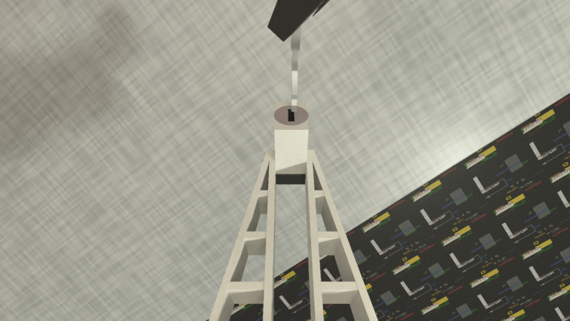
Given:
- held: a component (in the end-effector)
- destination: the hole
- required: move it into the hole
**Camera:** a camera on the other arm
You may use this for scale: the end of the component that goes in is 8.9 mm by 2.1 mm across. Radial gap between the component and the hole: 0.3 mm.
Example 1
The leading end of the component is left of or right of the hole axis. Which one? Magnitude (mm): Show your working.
Leading end at x=293, y=110, hole at x=291, y=115
Gap along the axis ≈ 2.8 mm
Pushed straight in, it lands at x=293, y=116
Its miss has a component of 2.7 px right
Scale that way ≈ 2.34 px/mm
Offset = 2.7 / 2.34 = 1.2 mm
Answer: 1.2 mm right

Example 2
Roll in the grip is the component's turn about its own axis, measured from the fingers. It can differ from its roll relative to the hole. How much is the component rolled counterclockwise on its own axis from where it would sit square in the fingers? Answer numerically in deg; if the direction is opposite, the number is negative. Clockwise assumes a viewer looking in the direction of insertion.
25

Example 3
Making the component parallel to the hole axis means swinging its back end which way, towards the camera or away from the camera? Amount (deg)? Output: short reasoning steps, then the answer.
If it were straight, the component would be seen about 56° from end-on
It's seen about 72° from end-on
Its back end leans 72 - 56 = 16° away from the camera, so its leading end points towards the camera
Answer: 16° towards

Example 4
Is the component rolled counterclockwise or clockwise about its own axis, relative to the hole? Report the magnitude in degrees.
1° clockwise
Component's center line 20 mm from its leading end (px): x=294, y=61
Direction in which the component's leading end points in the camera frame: [-0.01, 0.89, 0.45]
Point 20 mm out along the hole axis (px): x=291, y=72
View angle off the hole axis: 55°
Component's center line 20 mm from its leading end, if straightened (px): x=294, y=66
